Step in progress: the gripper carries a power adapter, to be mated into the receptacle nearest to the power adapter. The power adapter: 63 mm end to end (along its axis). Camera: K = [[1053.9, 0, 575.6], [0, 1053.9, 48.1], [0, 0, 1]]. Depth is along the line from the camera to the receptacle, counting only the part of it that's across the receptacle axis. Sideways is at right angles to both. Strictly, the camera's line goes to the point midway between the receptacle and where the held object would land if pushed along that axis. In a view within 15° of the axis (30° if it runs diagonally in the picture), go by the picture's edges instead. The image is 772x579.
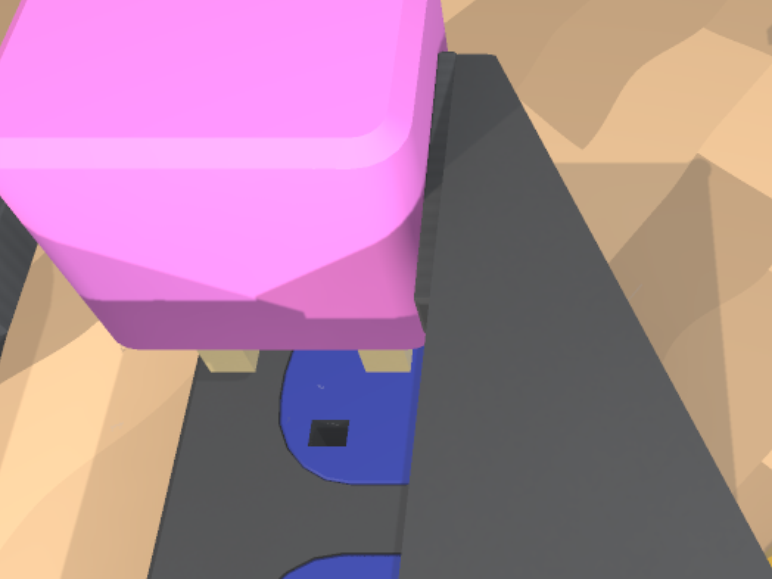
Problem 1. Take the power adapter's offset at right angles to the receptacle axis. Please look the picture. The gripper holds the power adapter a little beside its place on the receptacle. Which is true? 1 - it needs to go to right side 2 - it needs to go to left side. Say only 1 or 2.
1
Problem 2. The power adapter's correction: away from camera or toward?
Away from the camera.
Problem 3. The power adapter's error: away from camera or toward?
Toward the camera.
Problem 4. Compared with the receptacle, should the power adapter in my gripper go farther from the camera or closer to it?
It should go farther from the camera.
